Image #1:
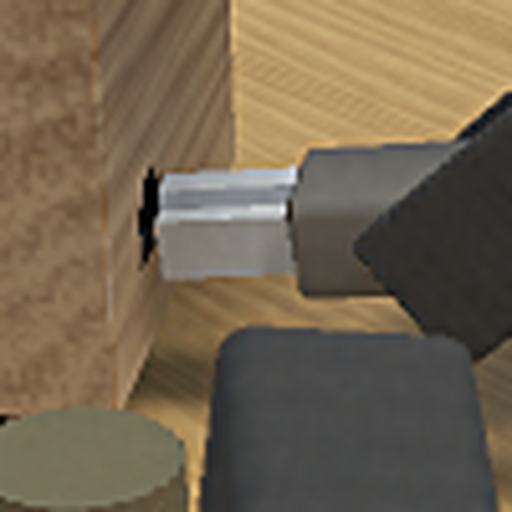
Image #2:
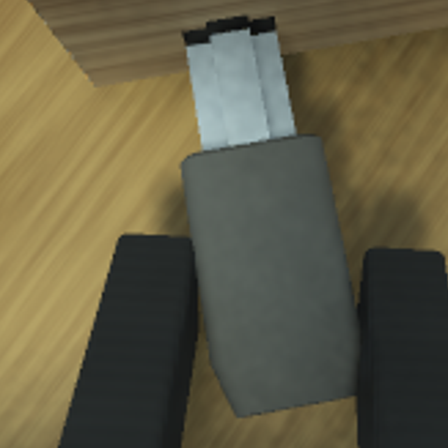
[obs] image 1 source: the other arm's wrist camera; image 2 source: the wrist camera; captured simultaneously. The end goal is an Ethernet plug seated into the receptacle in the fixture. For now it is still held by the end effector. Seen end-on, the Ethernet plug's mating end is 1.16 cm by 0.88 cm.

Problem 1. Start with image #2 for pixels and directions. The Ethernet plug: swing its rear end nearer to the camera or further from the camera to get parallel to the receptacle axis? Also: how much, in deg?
Further, 5 deg
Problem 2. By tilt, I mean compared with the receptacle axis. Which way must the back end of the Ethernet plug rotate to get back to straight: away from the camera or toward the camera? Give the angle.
Away from the camera, 5°
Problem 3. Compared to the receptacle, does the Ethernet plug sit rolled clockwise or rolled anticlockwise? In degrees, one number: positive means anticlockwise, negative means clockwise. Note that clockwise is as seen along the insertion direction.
0
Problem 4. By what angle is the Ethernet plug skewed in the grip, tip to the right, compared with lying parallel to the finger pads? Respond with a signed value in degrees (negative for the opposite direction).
-13
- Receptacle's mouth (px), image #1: (150,220)
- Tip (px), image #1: (167,230)
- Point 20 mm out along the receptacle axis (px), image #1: (334,228)
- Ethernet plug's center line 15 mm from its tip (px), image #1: (303,223)
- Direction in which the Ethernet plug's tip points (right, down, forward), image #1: [-0.95, 0.08, 0.31]
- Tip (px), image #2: (232,47)
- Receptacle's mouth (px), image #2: (229,32)
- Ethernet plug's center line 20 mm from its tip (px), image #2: (258,193)
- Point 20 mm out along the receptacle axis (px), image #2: (256,181)
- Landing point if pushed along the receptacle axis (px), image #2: (230,35)
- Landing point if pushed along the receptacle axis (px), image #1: (151,229)
